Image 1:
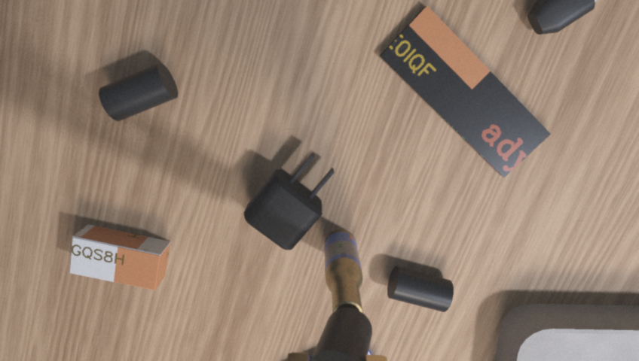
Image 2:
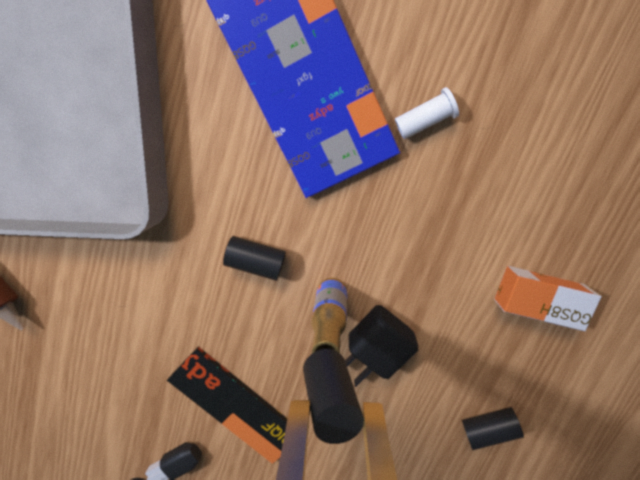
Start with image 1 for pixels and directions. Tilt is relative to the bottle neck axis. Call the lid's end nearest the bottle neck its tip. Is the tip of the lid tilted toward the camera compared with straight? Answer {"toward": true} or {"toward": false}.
{"toward": false}

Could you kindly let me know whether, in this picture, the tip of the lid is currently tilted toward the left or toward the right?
The tip is tilted toward the right.

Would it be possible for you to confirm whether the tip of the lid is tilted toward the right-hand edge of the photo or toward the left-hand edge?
It is tilted toward the right-hand edge.
